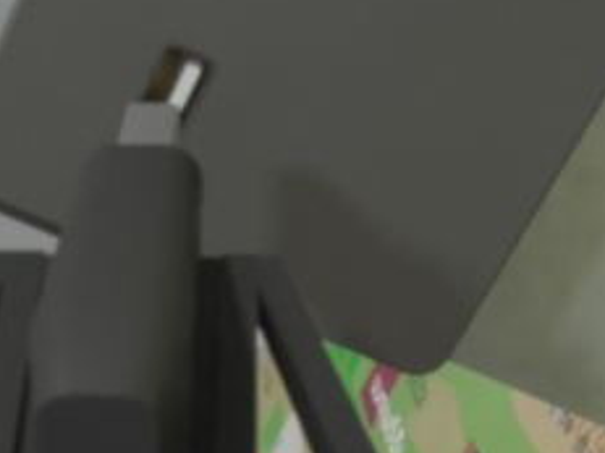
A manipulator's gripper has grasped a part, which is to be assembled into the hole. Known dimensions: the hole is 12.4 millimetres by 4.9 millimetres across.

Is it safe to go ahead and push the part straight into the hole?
No. Turn the part 24° clockwise, as seen from its back end. Then guide it straight in.
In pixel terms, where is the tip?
(154, 165)
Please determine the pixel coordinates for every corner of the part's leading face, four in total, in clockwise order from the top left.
(127, 102), (179, 103), (179, 226), (129, 225)
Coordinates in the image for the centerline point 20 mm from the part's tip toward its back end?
(133, 282)
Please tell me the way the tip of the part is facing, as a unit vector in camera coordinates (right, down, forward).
[0.02, -0.31, 0.95]
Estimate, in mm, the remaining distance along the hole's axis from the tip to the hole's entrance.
15 mm
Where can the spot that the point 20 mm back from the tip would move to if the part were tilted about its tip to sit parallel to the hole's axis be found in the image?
(131, 277)
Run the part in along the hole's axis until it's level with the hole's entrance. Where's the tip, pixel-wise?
(166, 106)
